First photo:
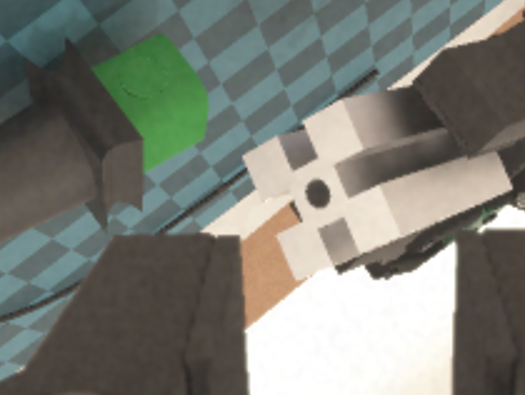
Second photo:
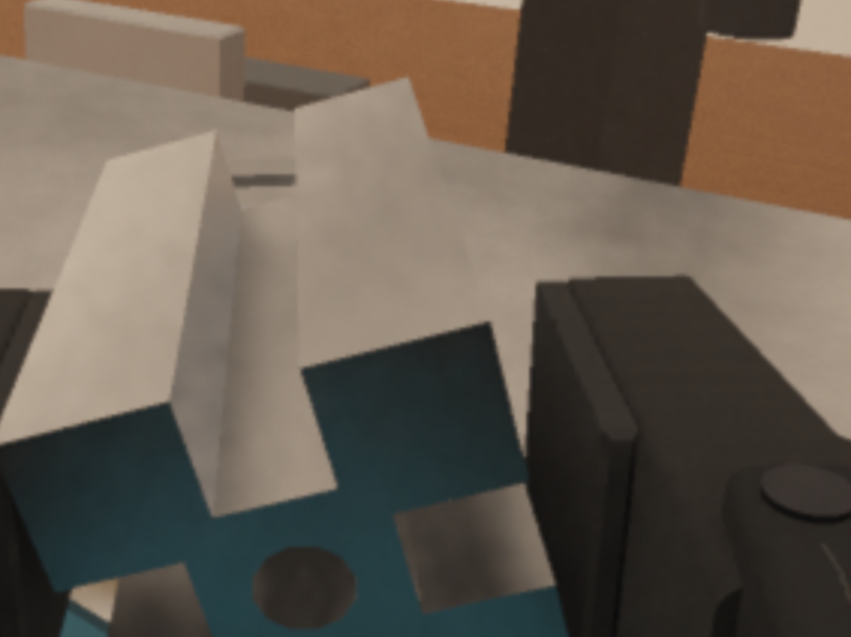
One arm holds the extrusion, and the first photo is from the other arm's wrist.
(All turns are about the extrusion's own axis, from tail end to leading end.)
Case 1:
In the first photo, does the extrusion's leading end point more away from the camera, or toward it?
Toward
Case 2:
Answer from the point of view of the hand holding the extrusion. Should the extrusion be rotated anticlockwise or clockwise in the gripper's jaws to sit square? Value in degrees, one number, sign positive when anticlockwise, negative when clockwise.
-14.7
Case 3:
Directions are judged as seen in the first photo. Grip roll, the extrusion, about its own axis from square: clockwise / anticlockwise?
Clockwise
